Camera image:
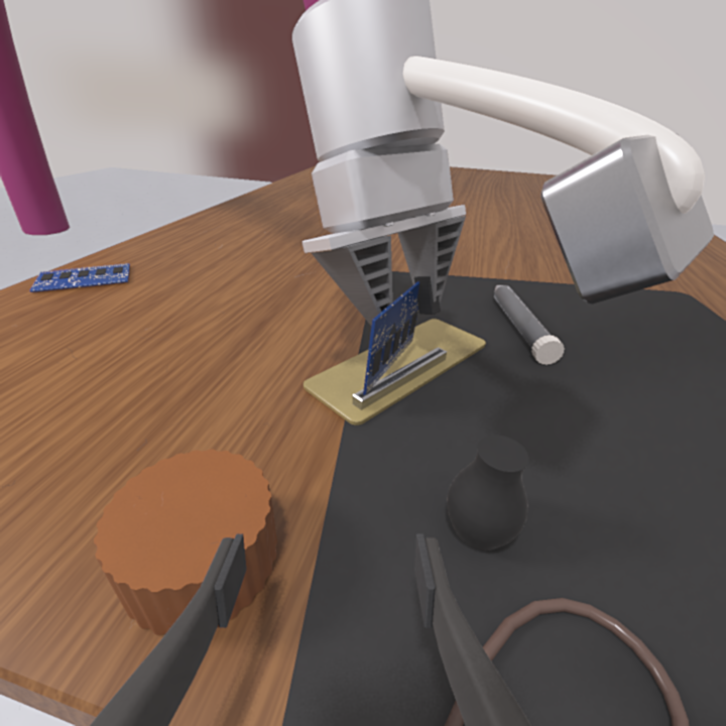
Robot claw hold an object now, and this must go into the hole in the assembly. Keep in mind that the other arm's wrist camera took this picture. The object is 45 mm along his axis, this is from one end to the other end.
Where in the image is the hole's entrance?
x=403, y=370
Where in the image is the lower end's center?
x=390, y=365
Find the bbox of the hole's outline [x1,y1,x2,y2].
[358, 349, 442, 397]
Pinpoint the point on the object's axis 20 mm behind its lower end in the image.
x=395, y=336
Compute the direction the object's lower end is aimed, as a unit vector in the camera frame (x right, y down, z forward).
[-0.10, 0.84, 0.53]
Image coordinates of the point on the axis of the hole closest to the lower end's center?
x=404, y=366
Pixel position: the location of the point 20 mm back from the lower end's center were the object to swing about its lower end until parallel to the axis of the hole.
x=392, y=336
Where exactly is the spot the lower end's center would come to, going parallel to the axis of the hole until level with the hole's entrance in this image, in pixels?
x=390, y=369
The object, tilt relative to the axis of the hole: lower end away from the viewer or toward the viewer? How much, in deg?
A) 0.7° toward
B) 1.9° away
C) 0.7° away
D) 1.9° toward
D
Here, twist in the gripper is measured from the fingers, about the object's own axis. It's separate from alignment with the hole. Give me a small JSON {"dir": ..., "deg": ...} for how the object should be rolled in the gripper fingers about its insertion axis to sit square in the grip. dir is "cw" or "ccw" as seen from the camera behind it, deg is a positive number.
{"dir": "cw", "deg": 19.3}
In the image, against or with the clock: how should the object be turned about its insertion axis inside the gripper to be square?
with the clock
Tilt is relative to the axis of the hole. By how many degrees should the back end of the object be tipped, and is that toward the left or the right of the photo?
3.6°, toward the left.
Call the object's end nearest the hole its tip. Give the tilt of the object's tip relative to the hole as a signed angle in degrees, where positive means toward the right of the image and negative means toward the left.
-3.6°
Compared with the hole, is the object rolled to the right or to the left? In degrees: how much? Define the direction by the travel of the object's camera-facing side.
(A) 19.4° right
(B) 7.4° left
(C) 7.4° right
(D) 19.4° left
A
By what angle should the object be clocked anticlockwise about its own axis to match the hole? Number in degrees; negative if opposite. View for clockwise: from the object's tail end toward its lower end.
-19.4
